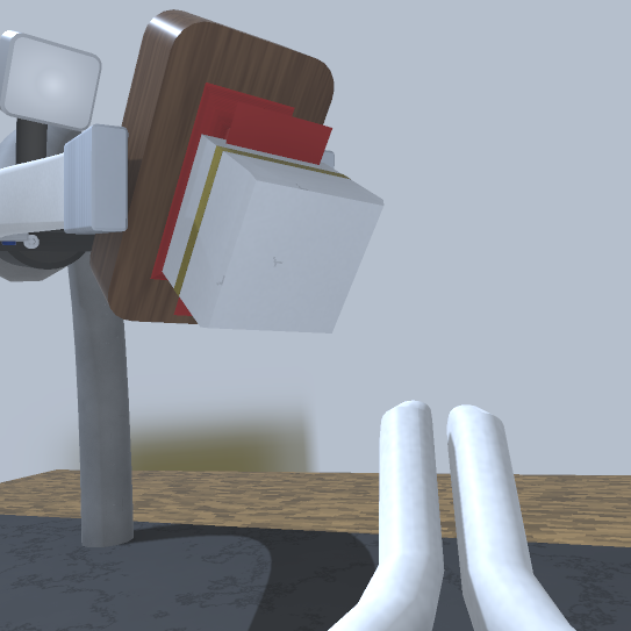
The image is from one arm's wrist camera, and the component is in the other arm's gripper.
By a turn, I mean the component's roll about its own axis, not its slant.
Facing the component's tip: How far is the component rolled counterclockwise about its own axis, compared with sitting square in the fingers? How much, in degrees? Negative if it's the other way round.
-6
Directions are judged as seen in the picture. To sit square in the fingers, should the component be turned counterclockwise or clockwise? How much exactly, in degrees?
Counterclockwise, 6°
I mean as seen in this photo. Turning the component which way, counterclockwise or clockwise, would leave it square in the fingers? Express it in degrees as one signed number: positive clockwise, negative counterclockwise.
-6
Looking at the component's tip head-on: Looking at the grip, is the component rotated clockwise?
Yes
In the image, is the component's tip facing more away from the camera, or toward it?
Toward
